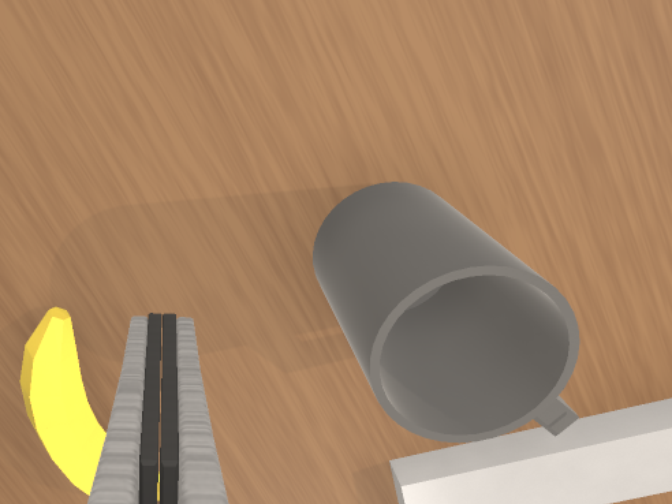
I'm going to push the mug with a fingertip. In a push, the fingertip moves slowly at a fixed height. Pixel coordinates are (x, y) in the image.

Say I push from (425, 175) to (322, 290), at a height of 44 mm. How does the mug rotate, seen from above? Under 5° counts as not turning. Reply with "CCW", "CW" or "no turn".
CCW
